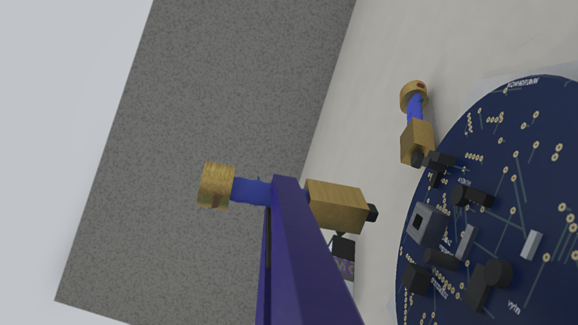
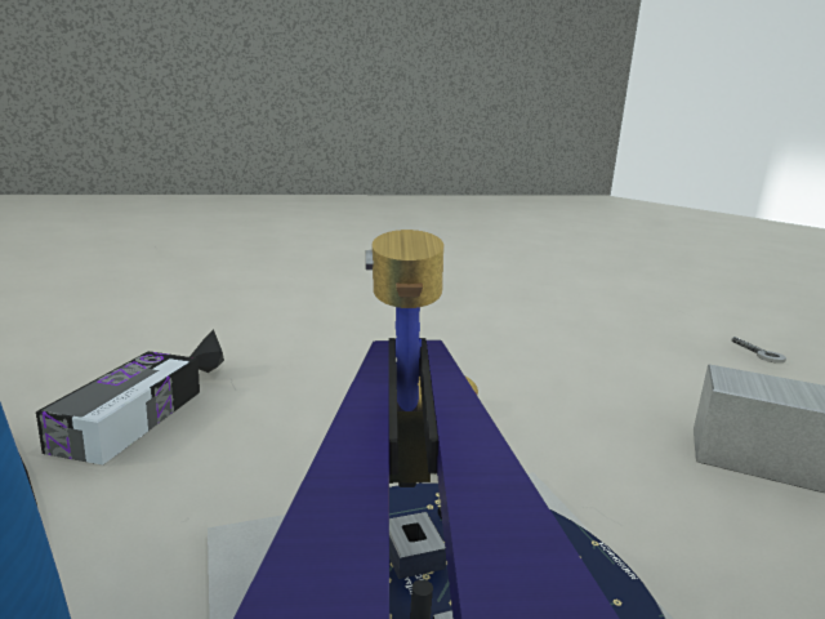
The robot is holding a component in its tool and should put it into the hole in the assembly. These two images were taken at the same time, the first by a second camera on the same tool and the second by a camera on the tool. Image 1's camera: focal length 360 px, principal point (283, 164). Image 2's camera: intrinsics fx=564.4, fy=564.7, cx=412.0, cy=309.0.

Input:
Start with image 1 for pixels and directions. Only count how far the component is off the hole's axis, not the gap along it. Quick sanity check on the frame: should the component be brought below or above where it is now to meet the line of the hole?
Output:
Above
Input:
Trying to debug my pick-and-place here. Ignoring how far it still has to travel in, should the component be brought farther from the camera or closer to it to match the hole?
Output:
Closer
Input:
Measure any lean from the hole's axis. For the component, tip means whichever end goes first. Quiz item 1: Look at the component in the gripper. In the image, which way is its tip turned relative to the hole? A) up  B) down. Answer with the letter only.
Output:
A
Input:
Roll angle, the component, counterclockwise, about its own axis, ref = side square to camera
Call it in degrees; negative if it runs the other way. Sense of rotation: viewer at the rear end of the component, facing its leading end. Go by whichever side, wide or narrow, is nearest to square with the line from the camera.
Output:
-31
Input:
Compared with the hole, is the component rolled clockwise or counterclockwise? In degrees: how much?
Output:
Clockwise, 17 degrees
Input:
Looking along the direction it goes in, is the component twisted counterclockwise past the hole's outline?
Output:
No.
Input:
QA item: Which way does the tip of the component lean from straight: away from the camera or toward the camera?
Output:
The tip leans 7° away from the camera.
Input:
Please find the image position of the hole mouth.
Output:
(417, 221)
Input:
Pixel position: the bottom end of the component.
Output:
(375, 213)
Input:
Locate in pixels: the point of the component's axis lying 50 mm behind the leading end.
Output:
(237, 189)
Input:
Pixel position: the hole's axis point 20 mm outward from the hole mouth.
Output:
(363, 204)
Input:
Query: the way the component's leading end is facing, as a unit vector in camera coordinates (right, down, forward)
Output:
[0.97, 0.19, 0.14]
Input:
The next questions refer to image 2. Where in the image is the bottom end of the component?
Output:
(406, 479)
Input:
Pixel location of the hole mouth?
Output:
(414, 532)
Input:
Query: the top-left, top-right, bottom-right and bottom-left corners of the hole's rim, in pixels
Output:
(400, 525), (418, 522), (428, 539), (409, 543)
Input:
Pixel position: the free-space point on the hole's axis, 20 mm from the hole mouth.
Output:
(418, 463)
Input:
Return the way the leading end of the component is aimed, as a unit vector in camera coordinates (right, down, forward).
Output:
[-0.01, 0.89, 0.45]
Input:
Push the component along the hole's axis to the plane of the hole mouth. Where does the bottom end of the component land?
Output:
(403, 529)
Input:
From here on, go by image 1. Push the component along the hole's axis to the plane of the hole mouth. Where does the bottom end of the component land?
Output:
(413, 225)
